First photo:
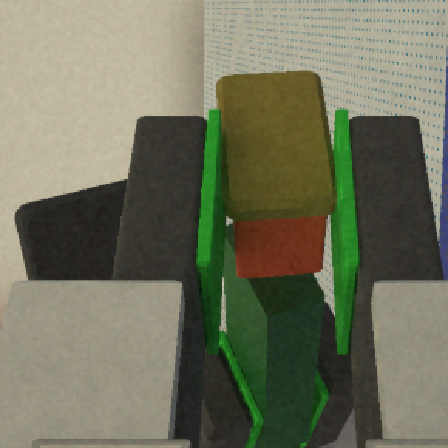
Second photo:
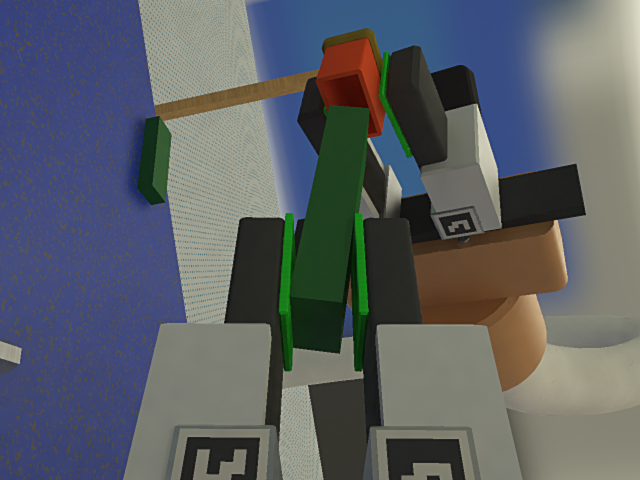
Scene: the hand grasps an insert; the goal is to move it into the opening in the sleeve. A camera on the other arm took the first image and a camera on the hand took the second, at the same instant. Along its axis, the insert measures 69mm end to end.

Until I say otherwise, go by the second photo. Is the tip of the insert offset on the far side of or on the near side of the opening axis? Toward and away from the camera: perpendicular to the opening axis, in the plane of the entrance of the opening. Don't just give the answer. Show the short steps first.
The second photo: tip at (348, 136), opening at (349, 108)
The first photo: tip at (271, 260), opening at (274, 214)
Let g be the gap along the axis, d the offset away from the second photo's camera, and s the offset to the right in the second photo
s ≈ 1.6 mm
In the second photo it looks 8.4 mm out along the axis: 0.58 g + 0.82 d - 0.01 s = 8.4
In the first photo it looks -0.4 mm across the axis (right is positive): 0.55 d - 0.83 s = -0.4
Solving: g = 12.1 mm, d = 1.7 mm
Final answer: far side
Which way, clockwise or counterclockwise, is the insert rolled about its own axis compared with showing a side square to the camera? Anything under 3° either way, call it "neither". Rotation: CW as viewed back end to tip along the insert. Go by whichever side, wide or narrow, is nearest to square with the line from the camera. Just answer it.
counterclockwise
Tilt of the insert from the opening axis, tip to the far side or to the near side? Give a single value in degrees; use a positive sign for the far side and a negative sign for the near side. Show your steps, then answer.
If it were straight, the insert would be seen about 38° from end-on
It's seen about 39° from end-on
Its back end leans 39 - 38 = 1° to the far side, so its tip points to the near side
Final answer: -1
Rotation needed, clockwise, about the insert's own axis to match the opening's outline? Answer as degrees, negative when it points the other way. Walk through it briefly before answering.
Across its tip, its midline runs from (329, 134) to (367, 138)
Matched to the opening, that would run from (330, 139) to (366, 132)
So it's rolled about 20° clockwise
Final answer: -20
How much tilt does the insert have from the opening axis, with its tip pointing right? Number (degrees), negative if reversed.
-2
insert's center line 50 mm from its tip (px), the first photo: (268, 376)
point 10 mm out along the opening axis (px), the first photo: (273, 243)
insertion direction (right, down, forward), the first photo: [0.01, -0.63, -0.78]
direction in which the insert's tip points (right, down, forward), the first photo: [0.02, -0.65, -0.76]
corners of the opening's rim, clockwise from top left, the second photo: (320, 82), (357, 73), (377, 132), (342, 139)
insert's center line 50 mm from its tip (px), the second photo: (326, 261)
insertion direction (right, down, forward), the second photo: [0.17, -0.73, 0.66]
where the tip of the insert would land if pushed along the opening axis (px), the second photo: (353, 113)
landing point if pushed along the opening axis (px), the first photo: (271, 225)
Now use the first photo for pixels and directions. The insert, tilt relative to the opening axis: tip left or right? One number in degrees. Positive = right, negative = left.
1
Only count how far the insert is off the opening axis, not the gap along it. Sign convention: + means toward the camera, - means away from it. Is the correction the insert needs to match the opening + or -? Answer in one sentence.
The correction is -.
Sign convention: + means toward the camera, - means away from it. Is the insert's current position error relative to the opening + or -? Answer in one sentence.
The error is +.
